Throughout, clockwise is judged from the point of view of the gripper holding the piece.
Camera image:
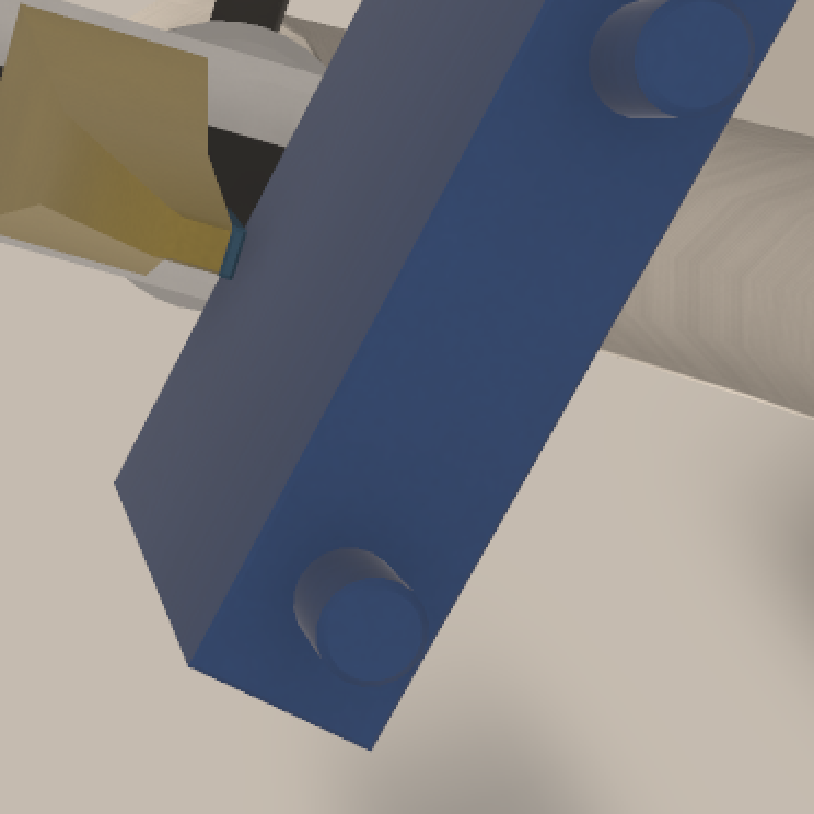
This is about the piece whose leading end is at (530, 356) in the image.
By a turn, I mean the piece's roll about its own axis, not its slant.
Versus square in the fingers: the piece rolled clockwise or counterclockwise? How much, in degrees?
11° counterclockwise

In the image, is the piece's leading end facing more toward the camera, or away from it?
Toward

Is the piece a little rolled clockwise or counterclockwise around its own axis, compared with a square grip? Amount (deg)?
11° counterclockwise
